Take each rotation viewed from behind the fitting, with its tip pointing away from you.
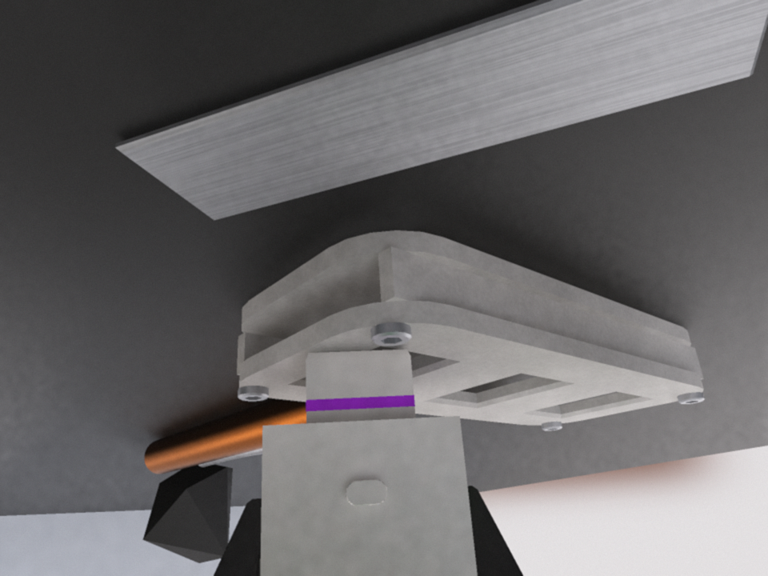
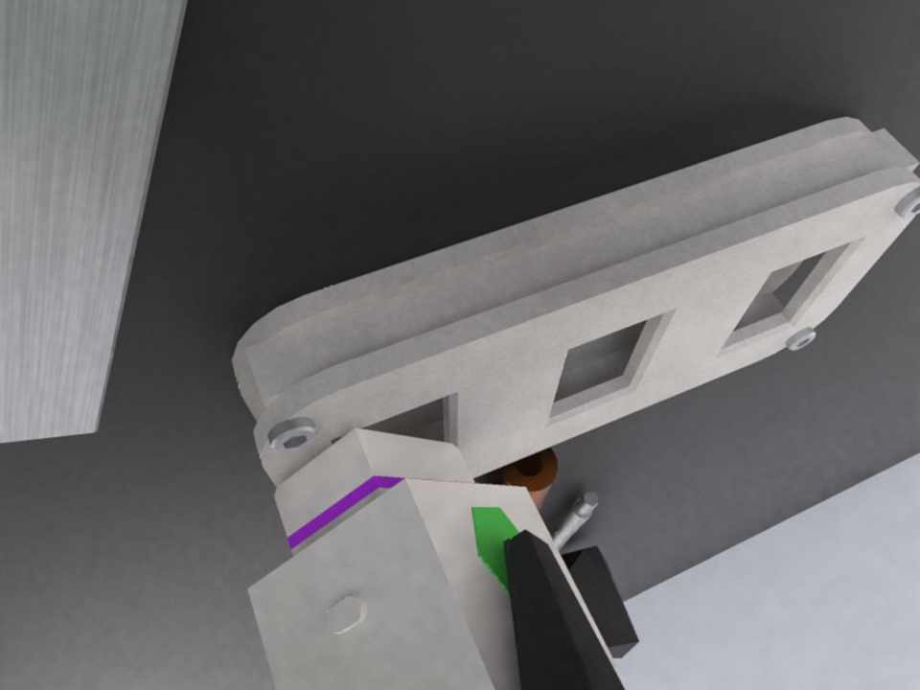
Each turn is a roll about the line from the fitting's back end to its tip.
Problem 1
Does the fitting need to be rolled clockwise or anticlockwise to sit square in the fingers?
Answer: anticlockwise
